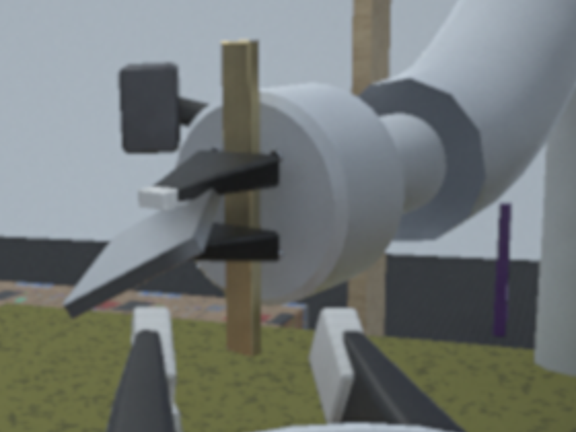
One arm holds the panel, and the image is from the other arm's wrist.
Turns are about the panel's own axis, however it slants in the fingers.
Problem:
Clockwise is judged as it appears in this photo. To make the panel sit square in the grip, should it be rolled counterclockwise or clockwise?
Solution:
Clockwise
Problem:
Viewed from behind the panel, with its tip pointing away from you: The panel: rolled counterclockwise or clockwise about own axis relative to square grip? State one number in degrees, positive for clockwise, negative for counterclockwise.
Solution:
28
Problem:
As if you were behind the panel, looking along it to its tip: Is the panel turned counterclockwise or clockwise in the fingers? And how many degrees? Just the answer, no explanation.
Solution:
28 degrees clockwise
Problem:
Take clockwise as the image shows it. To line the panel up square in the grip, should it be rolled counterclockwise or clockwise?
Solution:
Clockwise
